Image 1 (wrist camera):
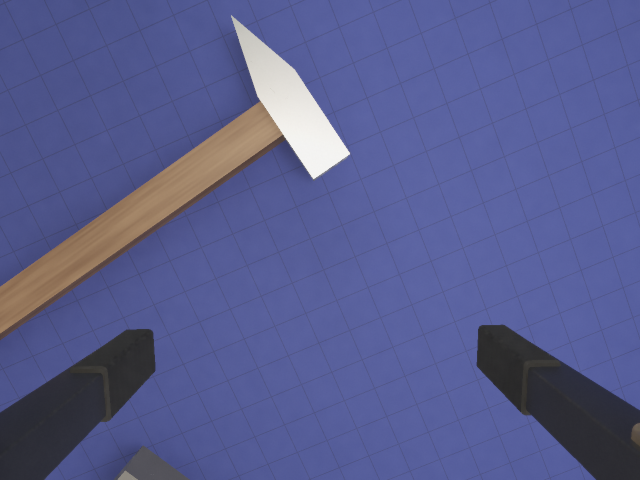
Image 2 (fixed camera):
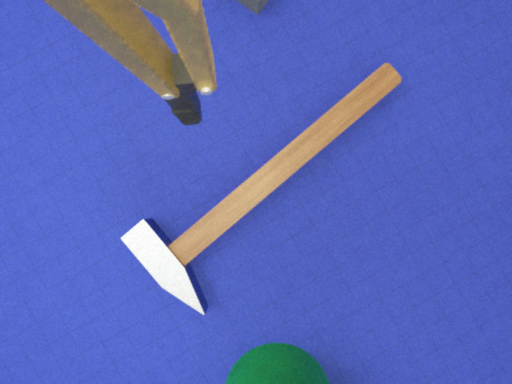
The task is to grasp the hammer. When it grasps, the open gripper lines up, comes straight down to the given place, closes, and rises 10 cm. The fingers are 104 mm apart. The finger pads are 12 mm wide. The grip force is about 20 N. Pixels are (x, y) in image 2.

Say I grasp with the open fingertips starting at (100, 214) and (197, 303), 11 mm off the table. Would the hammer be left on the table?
Yes.
